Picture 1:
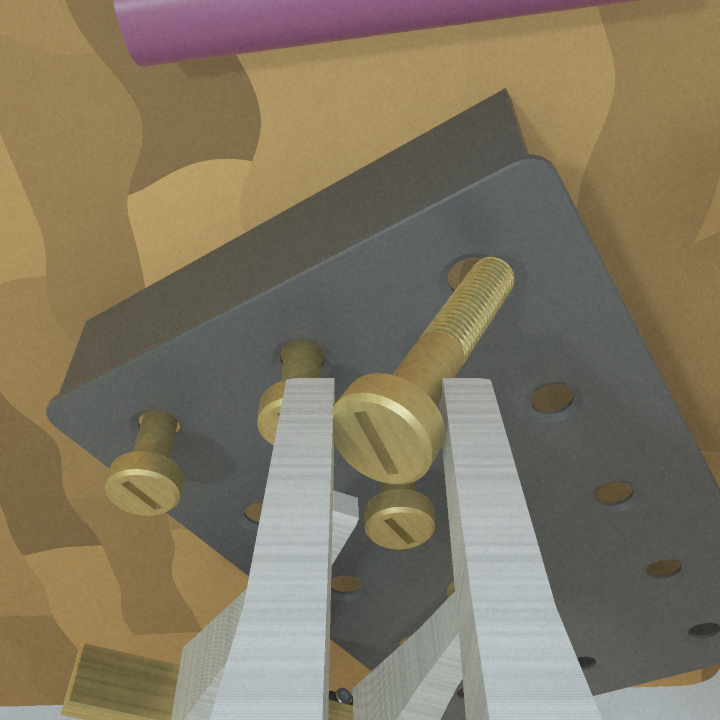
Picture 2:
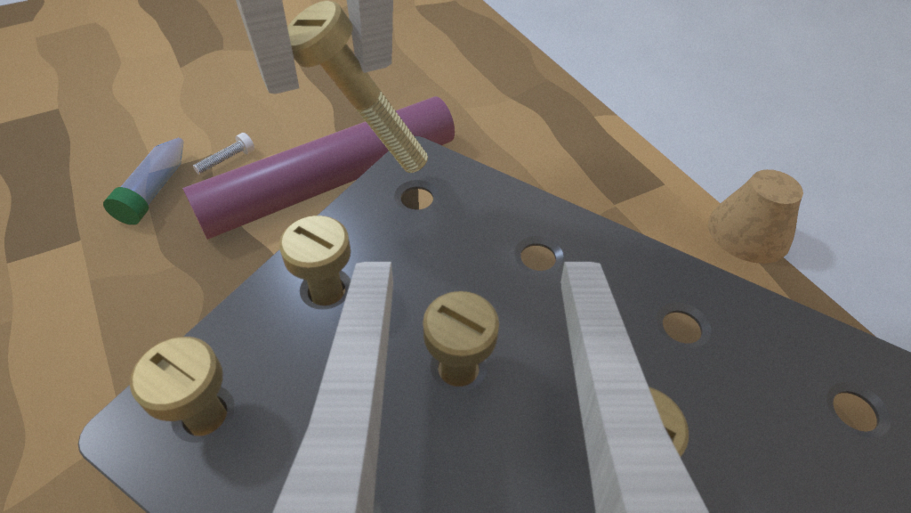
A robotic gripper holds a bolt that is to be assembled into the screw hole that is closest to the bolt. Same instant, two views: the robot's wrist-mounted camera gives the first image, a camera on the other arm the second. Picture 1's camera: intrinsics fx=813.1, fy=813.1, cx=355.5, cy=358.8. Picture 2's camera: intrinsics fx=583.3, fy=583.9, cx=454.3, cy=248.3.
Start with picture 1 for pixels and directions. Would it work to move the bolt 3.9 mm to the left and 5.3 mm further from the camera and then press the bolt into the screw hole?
Not yet. Tilt the bolt's tail end 24 degrees to the right and 13 degrees further from the camera, pivoting on its tip. Then make that move, and push it straight in.
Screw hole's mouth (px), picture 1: (472, 280)
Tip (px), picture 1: (493, 275)
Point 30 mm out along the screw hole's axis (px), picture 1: (492, 394)
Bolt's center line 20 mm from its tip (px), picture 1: (453, 333)
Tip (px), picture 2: (416, 162)
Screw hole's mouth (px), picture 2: (416, 195)
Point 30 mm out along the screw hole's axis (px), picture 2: (413, 107)
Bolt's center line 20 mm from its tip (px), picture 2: (378, 113)
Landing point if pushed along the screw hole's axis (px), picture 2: (416, 179)
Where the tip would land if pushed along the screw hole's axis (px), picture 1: (489, 254)

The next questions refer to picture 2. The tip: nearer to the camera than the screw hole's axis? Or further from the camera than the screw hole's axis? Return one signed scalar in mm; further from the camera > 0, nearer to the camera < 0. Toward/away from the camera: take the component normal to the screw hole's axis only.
6.6

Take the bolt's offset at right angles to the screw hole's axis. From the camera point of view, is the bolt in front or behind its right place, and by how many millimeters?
Behind, 6.6 mm

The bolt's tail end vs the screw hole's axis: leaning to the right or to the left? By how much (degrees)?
27 degrees left

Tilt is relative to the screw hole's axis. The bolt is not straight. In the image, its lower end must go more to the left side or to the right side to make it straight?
left

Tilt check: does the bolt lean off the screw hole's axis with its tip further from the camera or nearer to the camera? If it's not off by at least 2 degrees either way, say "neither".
Further

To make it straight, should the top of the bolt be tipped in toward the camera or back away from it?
It should be tipped 4 degrees back away from the camera.
